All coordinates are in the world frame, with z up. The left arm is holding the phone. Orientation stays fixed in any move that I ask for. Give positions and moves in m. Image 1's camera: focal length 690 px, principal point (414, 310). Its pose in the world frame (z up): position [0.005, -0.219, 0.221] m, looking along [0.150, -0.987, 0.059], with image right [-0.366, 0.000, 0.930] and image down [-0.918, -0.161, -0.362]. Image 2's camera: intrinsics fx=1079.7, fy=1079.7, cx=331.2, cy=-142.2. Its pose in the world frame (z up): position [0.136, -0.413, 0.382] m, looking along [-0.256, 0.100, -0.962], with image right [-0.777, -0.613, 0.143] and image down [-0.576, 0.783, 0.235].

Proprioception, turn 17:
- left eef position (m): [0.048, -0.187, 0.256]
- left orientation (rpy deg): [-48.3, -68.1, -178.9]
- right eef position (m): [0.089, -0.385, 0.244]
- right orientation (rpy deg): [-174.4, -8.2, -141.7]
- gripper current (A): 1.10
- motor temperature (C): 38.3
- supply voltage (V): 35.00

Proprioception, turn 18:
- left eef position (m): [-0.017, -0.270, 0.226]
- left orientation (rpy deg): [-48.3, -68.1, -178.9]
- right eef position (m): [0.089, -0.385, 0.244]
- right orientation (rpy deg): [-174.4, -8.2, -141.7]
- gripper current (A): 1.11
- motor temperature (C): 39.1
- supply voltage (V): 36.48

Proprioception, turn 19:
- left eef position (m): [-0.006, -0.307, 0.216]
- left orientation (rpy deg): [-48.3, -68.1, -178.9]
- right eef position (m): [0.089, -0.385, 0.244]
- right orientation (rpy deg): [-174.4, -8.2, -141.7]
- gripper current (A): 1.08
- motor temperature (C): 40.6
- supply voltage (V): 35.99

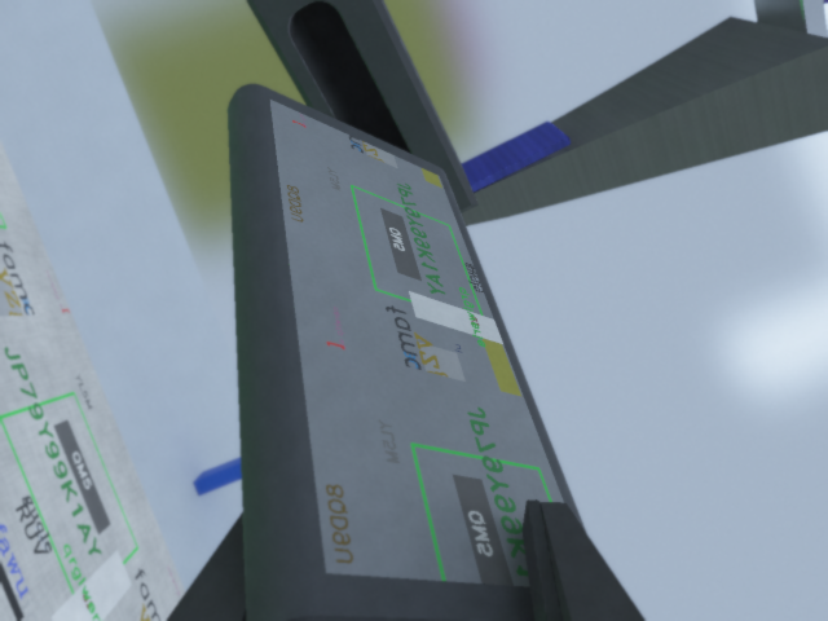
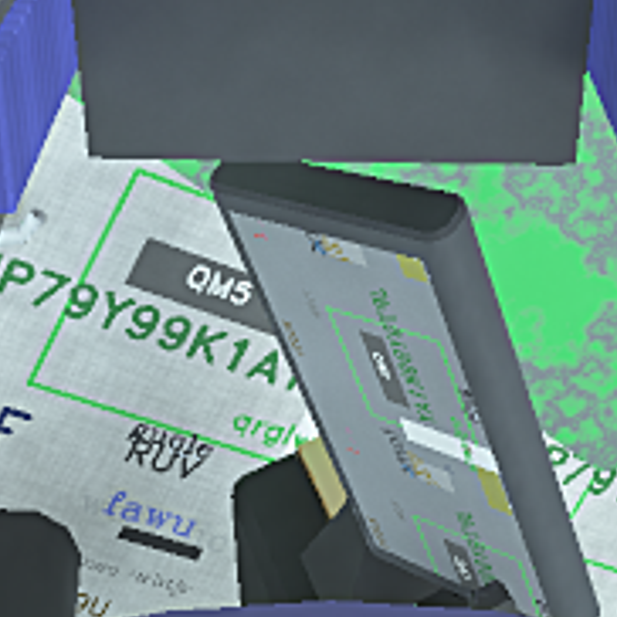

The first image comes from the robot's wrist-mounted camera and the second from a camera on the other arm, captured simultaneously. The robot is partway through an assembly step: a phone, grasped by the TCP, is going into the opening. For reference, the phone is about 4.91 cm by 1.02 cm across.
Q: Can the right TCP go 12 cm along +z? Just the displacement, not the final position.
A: [0.000, 0.000, 0.120]
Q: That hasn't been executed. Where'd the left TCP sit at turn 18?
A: [-0.017, -0.270, 0.226]
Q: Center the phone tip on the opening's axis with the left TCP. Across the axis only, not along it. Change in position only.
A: [0.000, 0.001, 0.004]
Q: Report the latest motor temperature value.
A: 40.6 C
